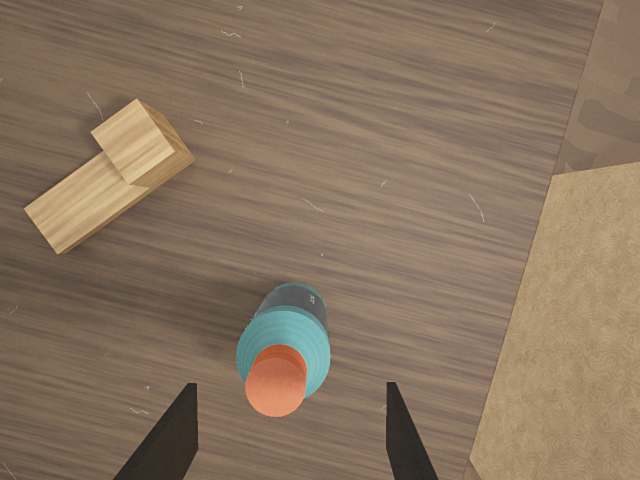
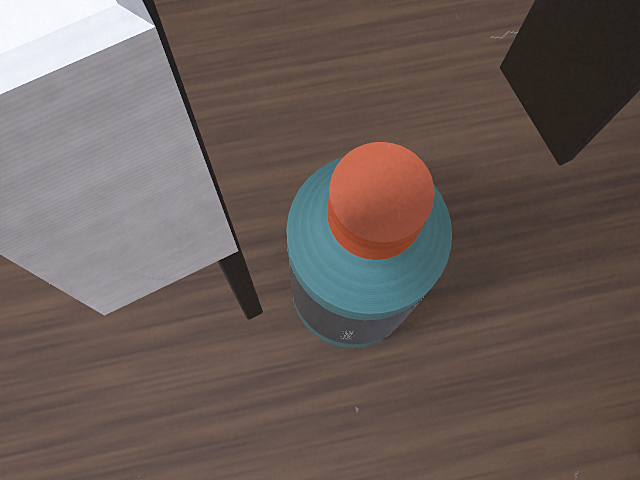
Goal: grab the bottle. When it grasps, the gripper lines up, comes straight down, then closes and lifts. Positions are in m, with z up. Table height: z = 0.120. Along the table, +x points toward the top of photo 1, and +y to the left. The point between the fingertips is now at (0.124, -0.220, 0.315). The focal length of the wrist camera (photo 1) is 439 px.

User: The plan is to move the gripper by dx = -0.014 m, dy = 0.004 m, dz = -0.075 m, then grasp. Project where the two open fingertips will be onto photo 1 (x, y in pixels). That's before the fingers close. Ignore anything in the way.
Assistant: (230, 376) and (355, 375)

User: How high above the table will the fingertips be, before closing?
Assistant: 0.120 m

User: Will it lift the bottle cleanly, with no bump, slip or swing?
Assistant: Yes.

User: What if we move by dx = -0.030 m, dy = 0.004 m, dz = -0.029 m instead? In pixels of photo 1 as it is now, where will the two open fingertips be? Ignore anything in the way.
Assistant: (209, 455) and (365, 454)
